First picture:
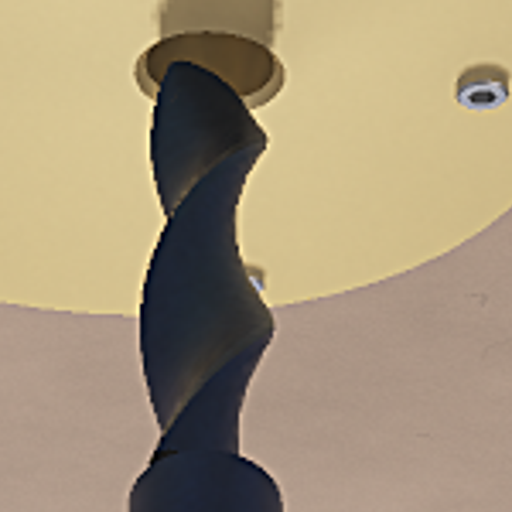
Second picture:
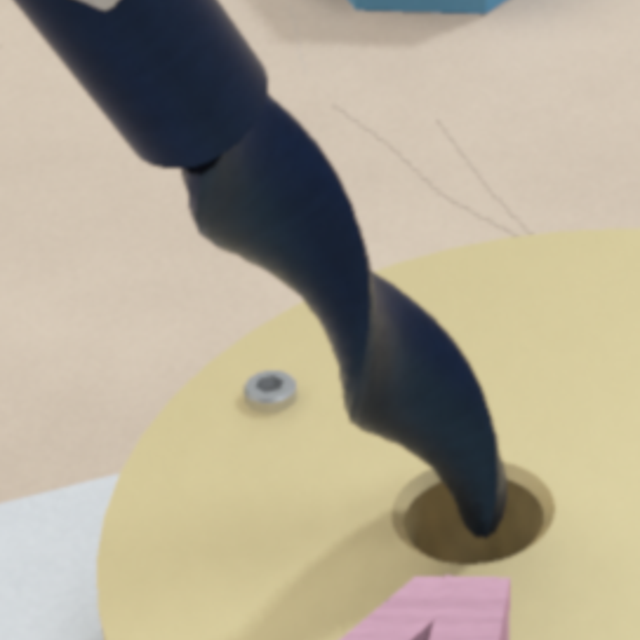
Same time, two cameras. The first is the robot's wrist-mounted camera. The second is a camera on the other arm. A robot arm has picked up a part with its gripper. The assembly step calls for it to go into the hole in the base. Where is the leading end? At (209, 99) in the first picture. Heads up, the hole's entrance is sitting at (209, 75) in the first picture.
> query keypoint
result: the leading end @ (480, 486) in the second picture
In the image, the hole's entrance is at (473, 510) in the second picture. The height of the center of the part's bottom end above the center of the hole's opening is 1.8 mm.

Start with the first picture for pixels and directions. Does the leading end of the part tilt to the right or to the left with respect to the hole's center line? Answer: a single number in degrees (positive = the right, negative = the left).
-1
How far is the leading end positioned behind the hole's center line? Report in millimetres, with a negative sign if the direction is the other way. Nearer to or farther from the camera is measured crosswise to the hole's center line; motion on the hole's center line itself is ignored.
1.1
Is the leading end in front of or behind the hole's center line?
Behind
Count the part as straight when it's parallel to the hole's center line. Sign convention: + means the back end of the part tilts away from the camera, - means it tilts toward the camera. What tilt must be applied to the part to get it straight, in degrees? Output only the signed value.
+26
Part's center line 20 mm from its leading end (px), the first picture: (208, 231)
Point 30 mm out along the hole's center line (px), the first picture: (196, 389)
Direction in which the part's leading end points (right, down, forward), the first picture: [0.02, -0.61, 0.79]
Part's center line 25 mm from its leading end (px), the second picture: (357, 320)
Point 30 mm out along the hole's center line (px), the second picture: (453, 201)
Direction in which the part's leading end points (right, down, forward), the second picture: [0.31, 0.51, 0.80]
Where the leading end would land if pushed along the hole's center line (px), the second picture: (481, 503)
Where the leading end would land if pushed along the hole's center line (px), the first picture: (210, 82)
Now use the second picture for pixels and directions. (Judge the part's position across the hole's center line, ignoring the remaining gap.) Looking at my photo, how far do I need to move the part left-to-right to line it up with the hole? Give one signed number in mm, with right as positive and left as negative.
-0.7 mm
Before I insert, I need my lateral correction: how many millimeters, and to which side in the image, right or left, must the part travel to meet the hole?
0.7 mm, left
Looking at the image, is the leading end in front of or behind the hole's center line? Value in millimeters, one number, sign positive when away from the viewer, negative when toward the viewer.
0.8
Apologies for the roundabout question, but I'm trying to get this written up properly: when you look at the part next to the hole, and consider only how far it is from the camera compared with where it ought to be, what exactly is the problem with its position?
It's too far from the camera
